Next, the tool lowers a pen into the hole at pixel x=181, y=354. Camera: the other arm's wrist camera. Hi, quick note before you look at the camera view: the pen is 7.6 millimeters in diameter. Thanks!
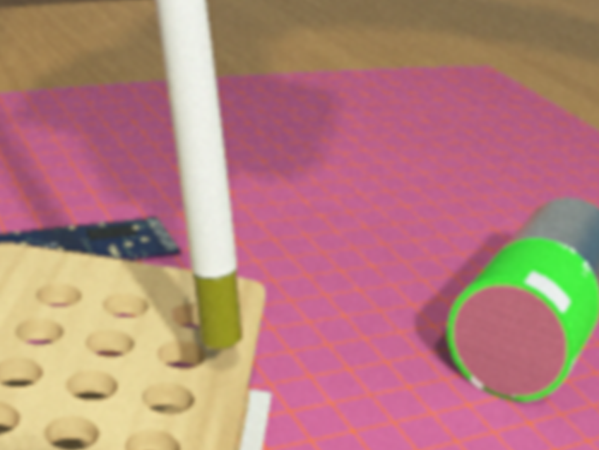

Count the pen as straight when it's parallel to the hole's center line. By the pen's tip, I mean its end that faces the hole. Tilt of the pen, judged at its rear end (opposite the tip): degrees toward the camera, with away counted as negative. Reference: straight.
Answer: -4.0°
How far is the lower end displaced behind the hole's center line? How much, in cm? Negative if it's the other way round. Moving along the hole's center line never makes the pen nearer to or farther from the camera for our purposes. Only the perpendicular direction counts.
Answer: -0.6
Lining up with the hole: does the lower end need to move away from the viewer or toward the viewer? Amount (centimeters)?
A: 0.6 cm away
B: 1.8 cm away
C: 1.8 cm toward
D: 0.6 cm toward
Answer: A
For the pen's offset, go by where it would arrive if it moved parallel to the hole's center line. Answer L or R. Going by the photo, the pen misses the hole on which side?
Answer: R
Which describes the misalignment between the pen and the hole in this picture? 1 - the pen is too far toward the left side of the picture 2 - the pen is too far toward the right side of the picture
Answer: 2
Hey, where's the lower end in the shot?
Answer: (222, 342)
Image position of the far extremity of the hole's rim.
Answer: (183, 340)
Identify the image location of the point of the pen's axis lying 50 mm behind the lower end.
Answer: (189, 67)
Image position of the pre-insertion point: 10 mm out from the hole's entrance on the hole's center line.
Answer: (185, 309)
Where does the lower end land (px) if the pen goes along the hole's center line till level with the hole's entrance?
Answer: (218, 377)
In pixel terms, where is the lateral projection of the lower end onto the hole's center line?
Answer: (185, 320)
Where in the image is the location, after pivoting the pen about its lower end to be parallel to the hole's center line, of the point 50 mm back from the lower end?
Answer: (251, 73)
